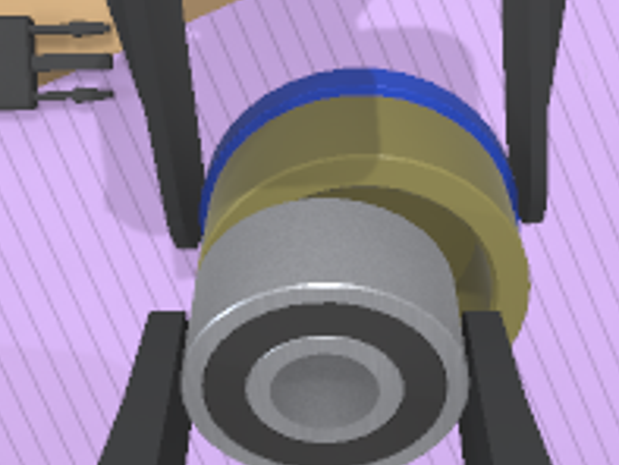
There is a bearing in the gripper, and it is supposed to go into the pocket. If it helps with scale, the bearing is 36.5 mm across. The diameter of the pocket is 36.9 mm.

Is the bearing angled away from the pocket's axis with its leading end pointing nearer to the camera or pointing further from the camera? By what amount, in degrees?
nearer, 4.7°
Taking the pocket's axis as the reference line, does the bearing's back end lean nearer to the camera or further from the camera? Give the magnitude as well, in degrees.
further, 4.7°
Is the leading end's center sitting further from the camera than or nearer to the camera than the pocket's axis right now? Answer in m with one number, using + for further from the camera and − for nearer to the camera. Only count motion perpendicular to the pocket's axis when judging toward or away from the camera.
-0.001
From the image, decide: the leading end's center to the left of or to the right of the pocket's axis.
left
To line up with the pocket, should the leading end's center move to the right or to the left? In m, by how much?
right, 0.005 m
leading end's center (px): (324, 302)
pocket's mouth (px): (362, 300)
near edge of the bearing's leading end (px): (320, 198)
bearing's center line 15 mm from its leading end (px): (324, 383)
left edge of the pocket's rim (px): (233, 303)
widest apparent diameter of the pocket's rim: 259 px
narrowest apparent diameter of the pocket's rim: 205 px
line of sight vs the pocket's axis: 38.4°
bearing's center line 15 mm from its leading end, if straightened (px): (324, 376)
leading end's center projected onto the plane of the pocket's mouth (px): (324, 295)
